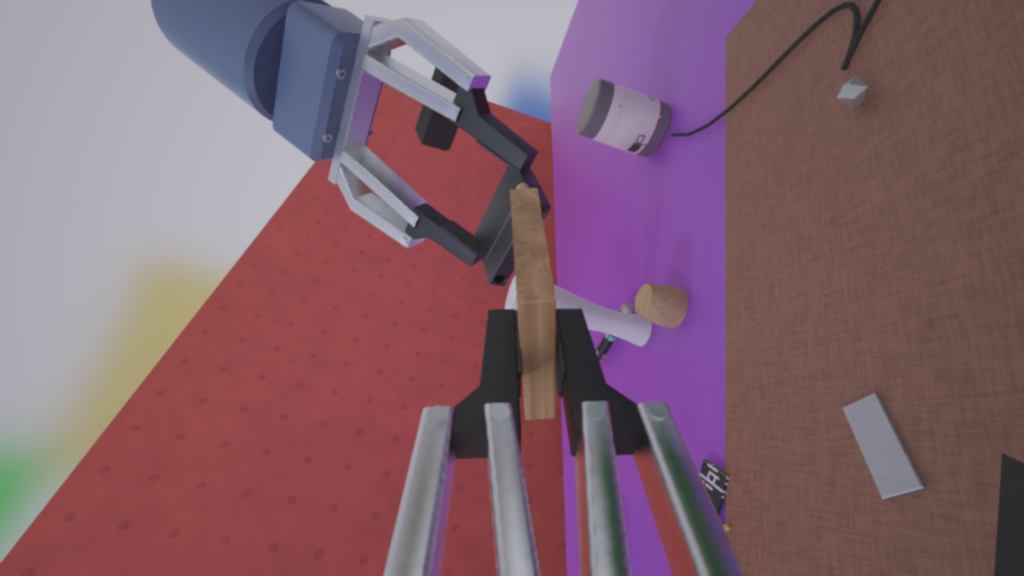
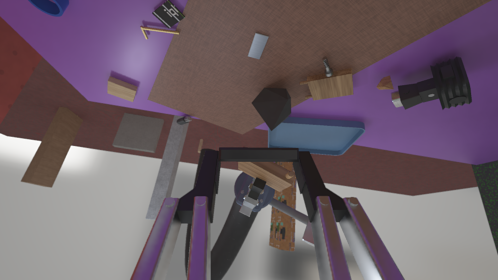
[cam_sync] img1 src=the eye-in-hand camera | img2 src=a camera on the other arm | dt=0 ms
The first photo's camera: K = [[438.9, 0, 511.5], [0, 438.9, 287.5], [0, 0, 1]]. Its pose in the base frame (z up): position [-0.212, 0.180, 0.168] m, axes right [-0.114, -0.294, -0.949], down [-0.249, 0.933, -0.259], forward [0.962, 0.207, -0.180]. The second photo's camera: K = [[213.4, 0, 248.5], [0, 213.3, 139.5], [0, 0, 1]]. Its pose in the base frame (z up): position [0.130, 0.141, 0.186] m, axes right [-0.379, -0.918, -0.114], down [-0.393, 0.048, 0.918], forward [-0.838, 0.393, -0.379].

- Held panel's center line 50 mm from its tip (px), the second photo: [262, 172]
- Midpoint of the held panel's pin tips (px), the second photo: [269, 161]
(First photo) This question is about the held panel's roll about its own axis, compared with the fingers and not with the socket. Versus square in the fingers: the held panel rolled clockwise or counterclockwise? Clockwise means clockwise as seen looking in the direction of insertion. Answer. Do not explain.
Counterclockwise
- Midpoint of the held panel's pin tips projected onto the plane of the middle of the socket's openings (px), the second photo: [270, 161]
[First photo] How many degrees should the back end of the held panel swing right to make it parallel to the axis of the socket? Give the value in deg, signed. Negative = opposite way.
+9
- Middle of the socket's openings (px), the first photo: [518, 247]
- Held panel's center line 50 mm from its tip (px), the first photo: [533, 311]
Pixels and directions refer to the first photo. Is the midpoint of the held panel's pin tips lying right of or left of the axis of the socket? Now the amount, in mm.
Right, 5 mm
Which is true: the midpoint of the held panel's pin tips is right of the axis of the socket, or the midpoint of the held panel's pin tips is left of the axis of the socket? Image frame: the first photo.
Right
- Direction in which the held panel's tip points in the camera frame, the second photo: [0.04, -0.32, -0.95]
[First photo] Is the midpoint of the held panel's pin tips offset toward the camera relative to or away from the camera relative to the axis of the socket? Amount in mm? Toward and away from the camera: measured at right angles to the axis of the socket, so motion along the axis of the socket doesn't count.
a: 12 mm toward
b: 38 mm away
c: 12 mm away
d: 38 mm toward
a
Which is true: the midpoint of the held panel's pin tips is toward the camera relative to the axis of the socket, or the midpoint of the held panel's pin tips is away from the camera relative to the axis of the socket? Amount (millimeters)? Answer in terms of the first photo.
Toward, 12 mm
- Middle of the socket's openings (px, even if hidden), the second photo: [254, 156]
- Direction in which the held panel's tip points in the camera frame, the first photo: [-0.03, -0.64, 0.77]
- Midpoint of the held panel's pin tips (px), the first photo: [524, 231]
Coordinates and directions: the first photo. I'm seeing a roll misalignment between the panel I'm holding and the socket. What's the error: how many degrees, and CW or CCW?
29° CCW
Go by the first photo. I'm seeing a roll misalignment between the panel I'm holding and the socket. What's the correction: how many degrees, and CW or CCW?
29° CW
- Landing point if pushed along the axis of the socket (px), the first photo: [522, 224]
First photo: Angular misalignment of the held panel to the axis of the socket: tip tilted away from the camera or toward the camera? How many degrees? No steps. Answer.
Away, 9 deg
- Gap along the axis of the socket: 5 mm
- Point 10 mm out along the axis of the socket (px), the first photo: [524, 262]
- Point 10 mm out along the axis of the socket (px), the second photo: [253, 156]
